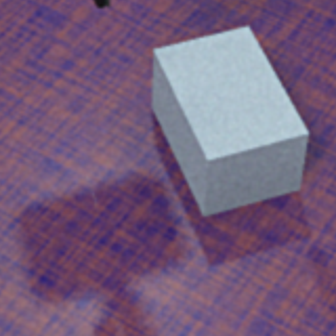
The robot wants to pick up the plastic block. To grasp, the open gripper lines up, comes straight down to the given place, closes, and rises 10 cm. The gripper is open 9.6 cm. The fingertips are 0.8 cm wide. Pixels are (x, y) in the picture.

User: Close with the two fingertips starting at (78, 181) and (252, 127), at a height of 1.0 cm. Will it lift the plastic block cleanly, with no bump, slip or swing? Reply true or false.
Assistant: false
